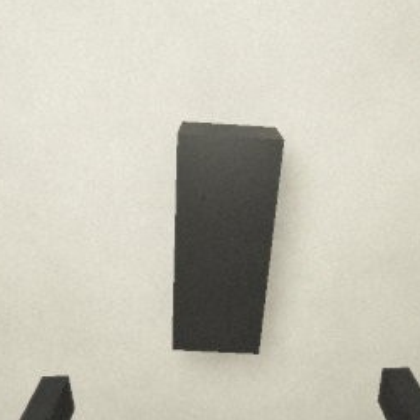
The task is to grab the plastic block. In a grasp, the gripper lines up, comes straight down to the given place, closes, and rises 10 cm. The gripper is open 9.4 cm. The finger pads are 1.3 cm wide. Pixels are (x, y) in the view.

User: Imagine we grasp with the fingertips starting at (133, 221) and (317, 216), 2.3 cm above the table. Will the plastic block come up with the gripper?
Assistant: Yes.
